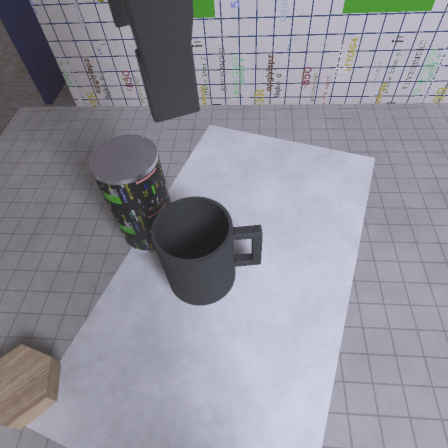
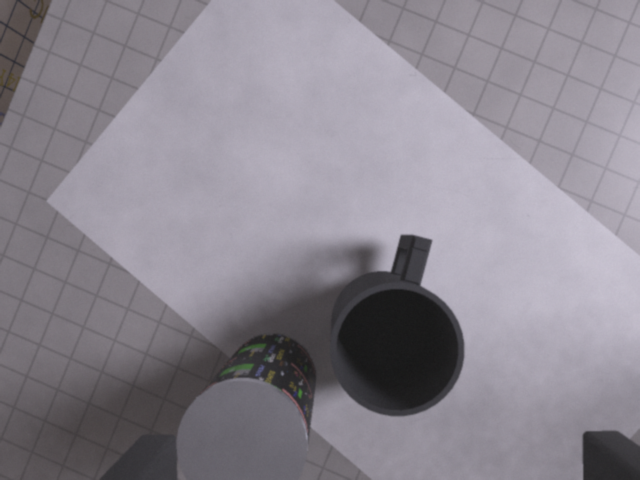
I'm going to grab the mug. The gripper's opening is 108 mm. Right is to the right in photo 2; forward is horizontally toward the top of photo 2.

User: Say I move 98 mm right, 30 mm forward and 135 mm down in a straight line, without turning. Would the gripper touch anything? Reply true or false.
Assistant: false
